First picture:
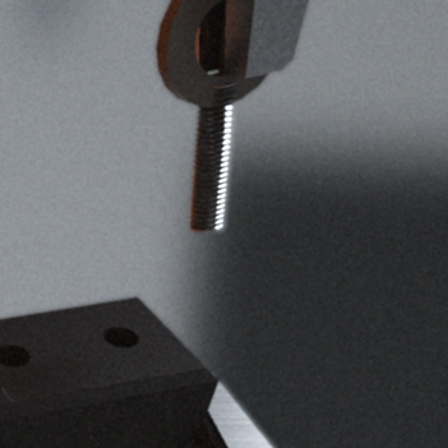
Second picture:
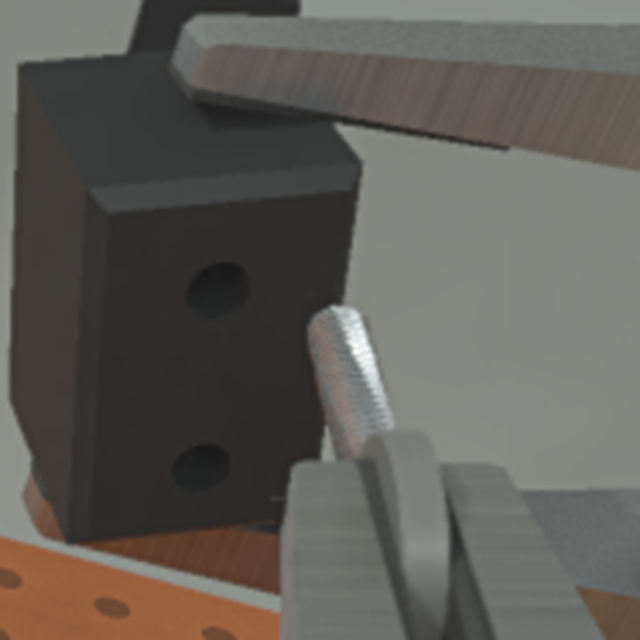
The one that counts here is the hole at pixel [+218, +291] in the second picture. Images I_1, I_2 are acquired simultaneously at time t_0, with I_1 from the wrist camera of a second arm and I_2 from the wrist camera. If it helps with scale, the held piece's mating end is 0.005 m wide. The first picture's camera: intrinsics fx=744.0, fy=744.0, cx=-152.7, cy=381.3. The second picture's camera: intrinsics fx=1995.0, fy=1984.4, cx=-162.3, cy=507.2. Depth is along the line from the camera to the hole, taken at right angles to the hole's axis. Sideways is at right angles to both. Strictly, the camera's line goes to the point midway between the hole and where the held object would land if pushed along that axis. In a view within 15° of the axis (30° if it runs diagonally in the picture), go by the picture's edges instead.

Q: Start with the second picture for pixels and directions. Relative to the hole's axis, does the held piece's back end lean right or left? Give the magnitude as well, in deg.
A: 12° left
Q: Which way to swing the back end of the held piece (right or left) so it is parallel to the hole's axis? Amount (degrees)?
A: 12° right
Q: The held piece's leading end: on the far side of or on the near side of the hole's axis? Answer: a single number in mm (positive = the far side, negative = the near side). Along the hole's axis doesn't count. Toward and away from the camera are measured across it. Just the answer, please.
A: -6
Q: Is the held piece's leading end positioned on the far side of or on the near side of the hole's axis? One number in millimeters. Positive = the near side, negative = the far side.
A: 6
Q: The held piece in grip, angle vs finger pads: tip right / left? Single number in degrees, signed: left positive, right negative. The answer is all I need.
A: 0
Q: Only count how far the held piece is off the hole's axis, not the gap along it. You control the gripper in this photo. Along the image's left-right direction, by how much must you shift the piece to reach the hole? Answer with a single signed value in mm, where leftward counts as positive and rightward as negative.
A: +7 mm
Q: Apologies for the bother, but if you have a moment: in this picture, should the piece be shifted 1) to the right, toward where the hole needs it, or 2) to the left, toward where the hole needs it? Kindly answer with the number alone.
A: 2
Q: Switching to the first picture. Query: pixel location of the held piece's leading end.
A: (205, 227)
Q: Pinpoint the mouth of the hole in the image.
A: (120, 337)
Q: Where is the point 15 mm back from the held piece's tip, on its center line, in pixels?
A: (213, 128)
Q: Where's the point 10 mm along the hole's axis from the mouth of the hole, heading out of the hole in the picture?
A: (132, 288)
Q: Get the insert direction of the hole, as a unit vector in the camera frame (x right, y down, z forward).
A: [0.04, 0.77, 0.64]
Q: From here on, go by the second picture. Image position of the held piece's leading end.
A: (337, 329)
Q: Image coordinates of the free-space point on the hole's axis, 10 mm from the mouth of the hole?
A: (252, 347)
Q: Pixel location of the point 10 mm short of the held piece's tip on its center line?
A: (356, 405)
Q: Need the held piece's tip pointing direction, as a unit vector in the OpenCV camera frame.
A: [0.04, -0.66, 0.75]
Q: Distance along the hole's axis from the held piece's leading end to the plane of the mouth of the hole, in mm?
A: 21 mm
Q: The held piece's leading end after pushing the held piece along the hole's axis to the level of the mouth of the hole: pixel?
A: (255, 208)
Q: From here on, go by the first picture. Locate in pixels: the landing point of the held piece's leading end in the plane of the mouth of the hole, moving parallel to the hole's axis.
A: (172, 338)
